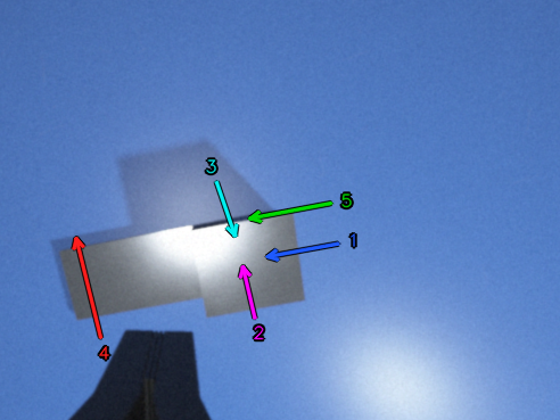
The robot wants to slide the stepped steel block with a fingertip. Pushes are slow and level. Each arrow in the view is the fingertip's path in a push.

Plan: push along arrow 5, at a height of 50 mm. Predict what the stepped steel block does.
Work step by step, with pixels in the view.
The push goes from (330, 203) to (250, 218).
In the view, it goes mostly left.
The center of mass is at (218, 262). Projected to the push's height, it's at (219, 266).
The push's line passes above the center of mass.
Pushing left, above the center of mass, turns it counterclockwise.
Answer: It slides, and turns counterclockwise by about 10° (seen from above).
